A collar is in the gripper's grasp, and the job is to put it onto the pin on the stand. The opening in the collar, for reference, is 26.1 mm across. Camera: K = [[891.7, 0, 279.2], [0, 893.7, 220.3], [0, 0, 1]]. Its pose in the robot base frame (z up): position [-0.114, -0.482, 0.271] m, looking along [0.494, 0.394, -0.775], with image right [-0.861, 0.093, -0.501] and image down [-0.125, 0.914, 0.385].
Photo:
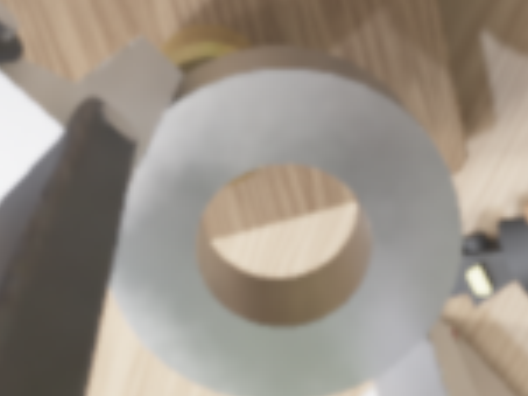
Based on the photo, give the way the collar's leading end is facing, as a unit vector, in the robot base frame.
[0.54, 0.04, -0.84]
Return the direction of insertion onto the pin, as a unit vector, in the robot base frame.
[0.58, 0.11, -0.81]
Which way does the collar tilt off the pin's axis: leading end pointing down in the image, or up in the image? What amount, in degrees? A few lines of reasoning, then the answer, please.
Leading end at (279, 205)
10 mm back along its center line: (281, 227)
If it were straight, that would be at (284, 222)
The difference has a component of 4.5 px down in the image
At about 6.13 px/mm, that's 4.5 / 6.13 = 0.7 mm
Its back end leans asin(0.7 / 10) = 4° that way, so its leading end points up in the image
=> Up, 4°
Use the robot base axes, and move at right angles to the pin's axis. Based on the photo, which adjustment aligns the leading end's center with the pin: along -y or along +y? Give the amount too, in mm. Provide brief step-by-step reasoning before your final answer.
Move right ≈ -11.3 mm, along [-0.82, 0.10, -0.57]
Move down in the image ≈ -13.9 mm, along [0.02, 0.99, 0.15]
y: -11.3 × 0.1 + -13.9 × 0.99 = -14.9 mm
=> -y, 14.9 mm
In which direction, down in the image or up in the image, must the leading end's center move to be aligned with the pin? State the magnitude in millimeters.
Up, 13.9 mm
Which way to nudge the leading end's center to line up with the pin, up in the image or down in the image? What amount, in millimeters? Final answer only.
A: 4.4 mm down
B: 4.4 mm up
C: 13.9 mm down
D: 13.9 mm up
D
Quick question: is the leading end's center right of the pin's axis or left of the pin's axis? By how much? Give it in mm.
Right, 11.3 mm
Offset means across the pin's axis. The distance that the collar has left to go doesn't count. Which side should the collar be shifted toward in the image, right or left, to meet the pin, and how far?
Left, 11.3 mm
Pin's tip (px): (209, 119)
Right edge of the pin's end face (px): (271, 118)
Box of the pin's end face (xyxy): [146, 57, 271, 180]
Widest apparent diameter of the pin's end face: 125 px
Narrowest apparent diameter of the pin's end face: 123 px
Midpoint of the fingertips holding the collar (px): (279, 216)
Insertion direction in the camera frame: [-0.08, -0.29, 0.95]
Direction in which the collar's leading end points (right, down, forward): [-0.04, -0.36, 0.93]
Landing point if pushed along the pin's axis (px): (277, 199)
